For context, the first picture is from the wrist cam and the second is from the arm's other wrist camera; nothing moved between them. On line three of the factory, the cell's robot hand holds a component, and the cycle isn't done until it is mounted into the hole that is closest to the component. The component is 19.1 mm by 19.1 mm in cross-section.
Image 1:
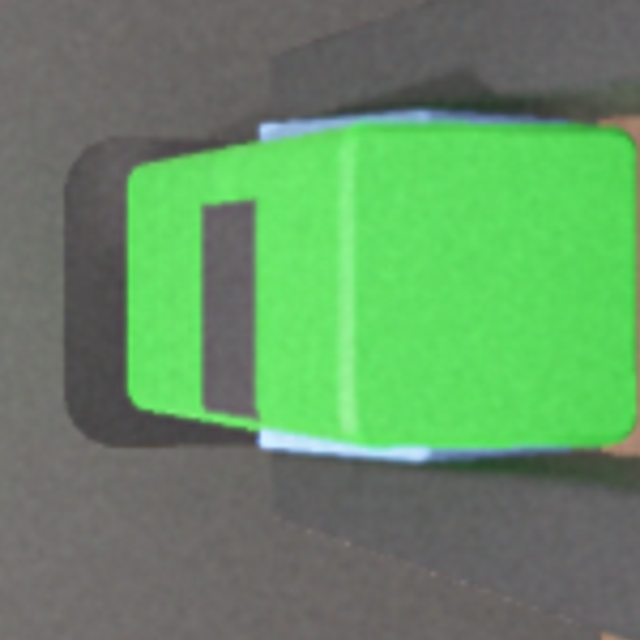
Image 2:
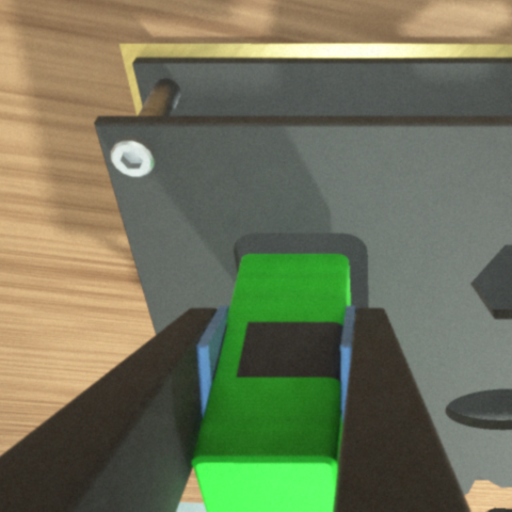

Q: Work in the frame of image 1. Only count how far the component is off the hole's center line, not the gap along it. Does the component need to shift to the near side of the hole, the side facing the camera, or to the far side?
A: near
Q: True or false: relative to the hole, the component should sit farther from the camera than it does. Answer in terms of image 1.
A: False
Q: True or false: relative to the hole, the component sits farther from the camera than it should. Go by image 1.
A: True
